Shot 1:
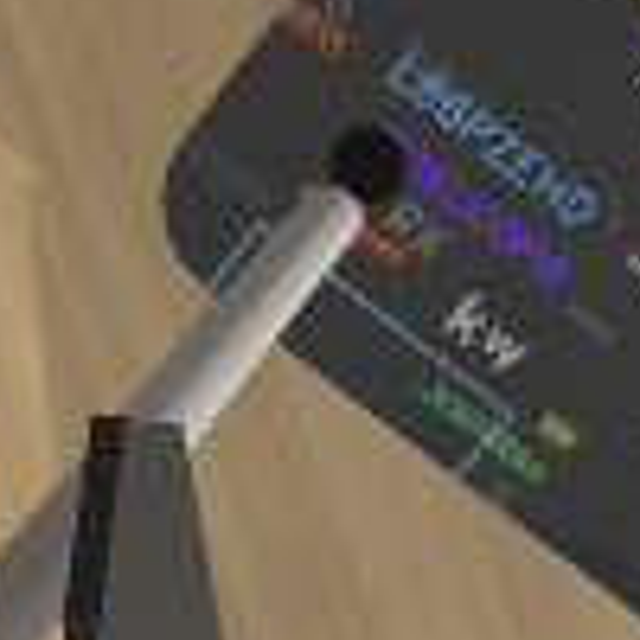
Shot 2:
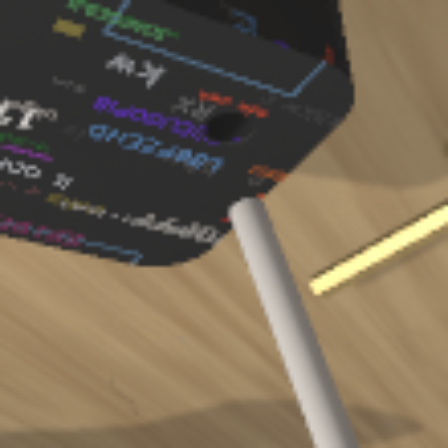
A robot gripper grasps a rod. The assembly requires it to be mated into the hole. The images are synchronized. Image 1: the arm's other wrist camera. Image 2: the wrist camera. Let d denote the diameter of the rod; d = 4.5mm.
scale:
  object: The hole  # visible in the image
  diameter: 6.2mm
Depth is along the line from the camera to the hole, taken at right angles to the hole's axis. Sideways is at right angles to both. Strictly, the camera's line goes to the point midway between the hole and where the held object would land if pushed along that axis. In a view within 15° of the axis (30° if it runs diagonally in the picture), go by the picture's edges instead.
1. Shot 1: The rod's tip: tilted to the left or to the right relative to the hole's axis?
Right
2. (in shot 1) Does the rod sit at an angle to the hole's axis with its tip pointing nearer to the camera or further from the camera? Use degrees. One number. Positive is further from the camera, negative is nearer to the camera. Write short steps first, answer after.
Tip at [331, 214]
30 mm back along its center line: [163, 420]
If it were straight, that would be at [259, 379]
The difference has a component of 80.3 px further from the camera
At about 15.67 px/mm, that's 80.3 / 15.67 = 5.1 mm
Its rear end leans asin(5.1 / 30) = 10° that way, so its tip points nearer to the camera
Final answer: -10
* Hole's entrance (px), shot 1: [365, 165]
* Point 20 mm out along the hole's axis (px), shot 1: [330, 251]
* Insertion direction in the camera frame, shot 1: [0.14, -0.33, 0.93]
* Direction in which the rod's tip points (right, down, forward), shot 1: [0.33, -0.42, 0.85]
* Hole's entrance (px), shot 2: [230, 128]
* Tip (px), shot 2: [247, 210]
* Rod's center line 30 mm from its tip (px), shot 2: [322, 405]
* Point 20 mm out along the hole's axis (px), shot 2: [245, 262]
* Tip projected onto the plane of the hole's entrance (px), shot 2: [237, 128]
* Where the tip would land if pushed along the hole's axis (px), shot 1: [353, 163]
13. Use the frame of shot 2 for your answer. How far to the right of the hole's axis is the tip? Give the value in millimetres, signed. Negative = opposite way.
+0.9
